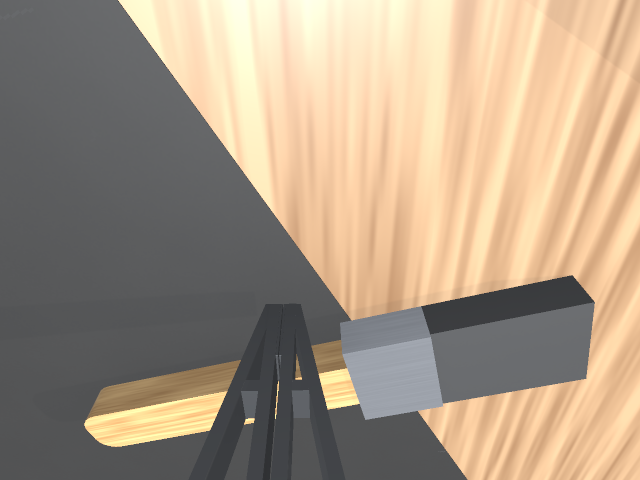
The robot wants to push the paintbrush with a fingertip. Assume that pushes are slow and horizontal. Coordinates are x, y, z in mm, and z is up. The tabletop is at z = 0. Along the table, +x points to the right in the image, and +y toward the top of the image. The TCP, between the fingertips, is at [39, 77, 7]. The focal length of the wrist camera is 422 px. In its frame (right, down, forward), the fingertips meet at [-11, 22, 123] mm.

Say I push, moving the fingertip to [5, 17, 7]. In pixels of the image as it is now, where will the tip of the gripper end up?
[199, 437]

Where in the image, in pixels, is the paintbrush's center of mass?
[350, 372]

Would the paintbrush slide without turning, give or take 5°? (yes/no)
no
